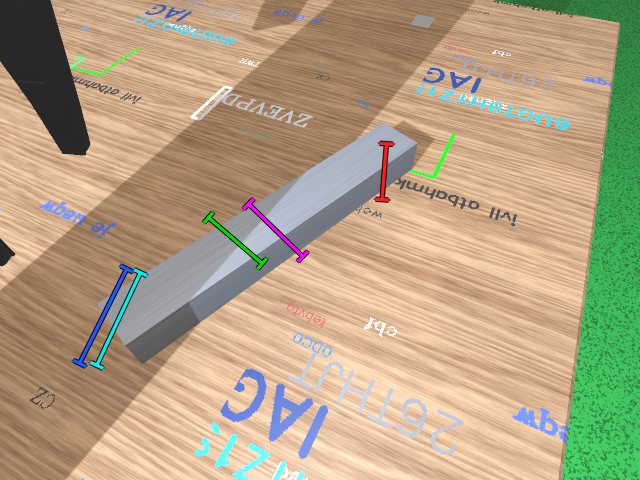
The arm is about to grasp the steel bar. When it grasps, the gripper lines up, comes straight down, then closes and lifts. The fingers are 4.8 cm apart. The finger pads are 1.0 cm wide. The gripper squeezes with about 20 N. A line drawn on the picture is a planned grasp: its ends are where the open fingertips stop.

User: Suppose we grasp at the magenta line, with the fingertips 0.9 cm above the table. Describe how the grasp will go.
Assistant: It's held firmly, and lifts cleanly.
